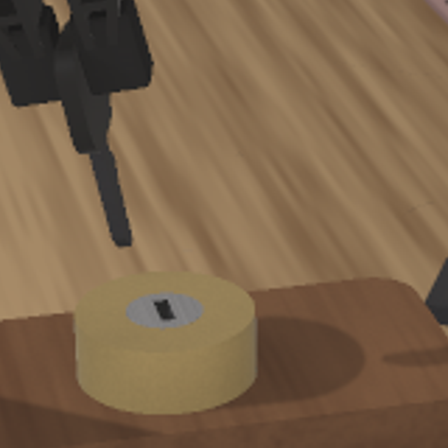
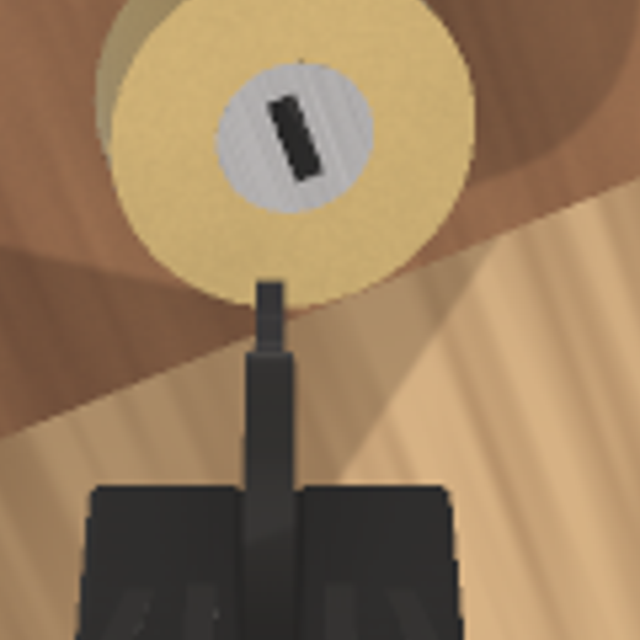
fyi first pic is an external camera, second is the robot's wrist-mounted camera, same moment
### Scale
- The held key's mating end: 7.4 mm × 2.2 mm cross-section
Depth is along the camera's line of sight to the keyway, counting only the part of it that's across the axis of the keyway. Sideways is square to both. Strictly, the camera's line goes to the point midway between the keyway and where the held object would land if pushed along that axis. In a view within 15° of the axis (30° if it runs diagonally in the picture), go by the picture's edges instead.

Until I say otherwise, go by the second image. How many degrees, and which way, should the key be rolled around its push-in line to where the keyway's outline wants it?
19° counterclockwise.

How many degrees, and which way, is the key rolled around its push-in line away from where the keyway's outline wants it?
19° clockwise.

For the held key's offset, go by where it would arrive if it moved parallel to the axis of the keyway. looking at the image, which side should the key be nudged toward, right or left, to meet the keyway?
right

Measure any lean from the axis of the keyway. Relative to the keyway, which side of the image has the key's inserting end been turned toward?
Right

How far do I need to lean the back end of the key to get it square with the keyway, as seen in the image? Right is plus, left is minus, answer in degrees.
12°

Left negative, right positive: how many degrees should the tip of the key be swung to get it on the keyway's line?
-12°

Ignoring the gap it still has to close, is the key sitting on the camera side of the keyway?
No
